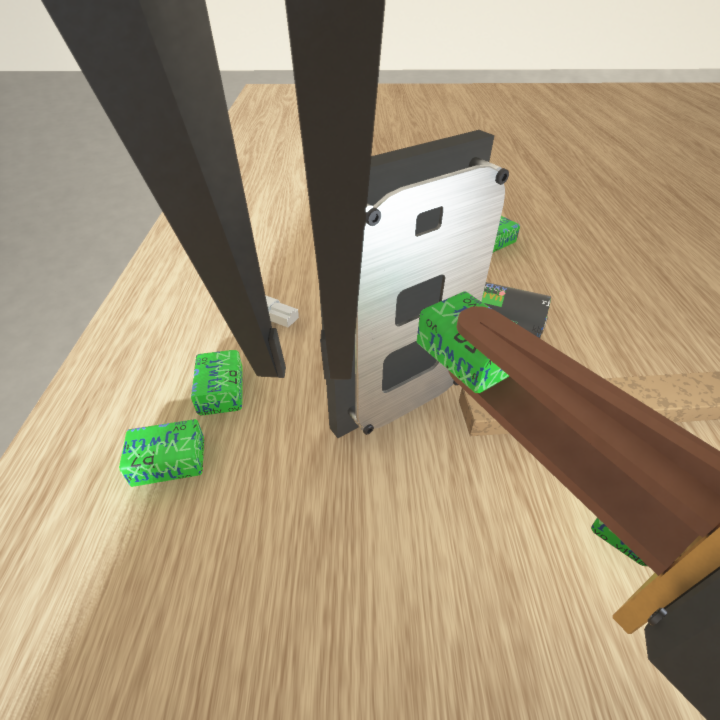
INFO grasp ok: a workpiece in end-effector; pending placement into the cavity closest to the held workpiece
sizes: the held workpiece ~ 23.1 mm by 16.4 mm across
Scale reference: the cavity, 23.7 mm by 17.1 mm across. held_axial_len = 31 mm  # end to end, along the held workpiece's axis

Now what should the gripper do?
It's lined up and straight, so guide it straight in.
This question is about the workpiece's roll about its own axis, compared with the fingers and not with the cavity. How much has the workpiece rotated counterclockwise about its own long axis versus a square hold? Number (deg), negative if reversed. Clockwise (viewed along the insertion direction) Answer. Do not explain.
0.0
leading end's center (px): (440, 316)
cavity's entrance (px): (420, 300)
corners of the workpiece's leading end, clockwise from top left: (420, 310), (465, 290), (459, 322), (416, 342)
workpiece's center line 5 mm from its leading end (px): (450, 323)
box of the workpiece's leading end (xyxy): [416, 290, 465, 342]
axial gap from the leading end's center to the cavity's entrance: 12.0 mm
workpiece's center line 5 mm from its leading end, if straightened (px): (450, 323)
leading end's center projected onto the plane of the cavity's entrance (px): (420, 300)
